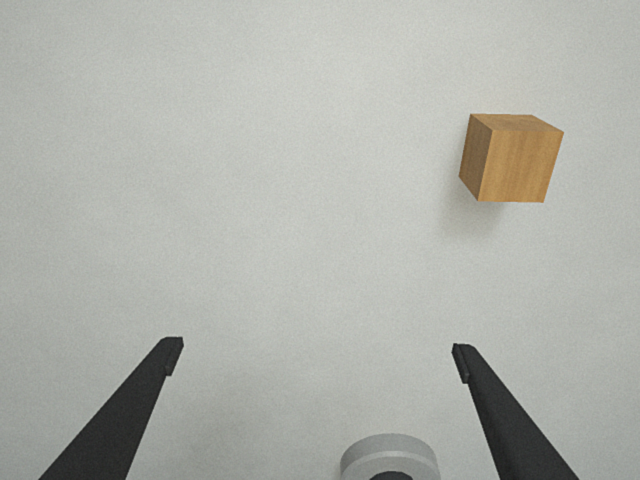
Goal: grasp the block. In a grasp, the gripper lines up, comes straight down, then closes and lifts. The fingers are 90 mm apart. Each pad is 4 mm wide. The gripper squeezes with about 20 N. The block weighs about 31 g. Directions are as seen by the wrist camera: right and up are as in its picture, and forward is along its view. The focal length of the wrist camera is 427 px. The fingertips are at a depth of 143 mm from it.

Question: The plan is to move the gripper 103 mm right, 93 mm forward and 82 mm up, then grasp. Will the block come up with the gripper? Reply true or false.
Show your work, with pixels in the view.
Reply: Open fingertips: (422, 153) and (585, 157)
Their height above the table: 19 mm
Way in: clear.
The fingers overlap it by 19 mm from their tips.
Width at the pads: 34 mm
Once gripped, the pads press on it head-on.
Weight: about 31 g
Center of mass: (505, 156), 2 mm horizontally from the middle of where it's gripped
The pads can hold that.
Answer: true

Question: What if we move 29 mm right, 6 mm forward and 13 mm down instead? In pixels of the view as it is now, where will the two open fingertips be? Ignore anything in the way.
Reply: (271, 374) and (529, 380)

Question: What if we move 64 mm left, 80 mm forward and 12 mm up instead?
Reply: (110, 282) and (282, 286)
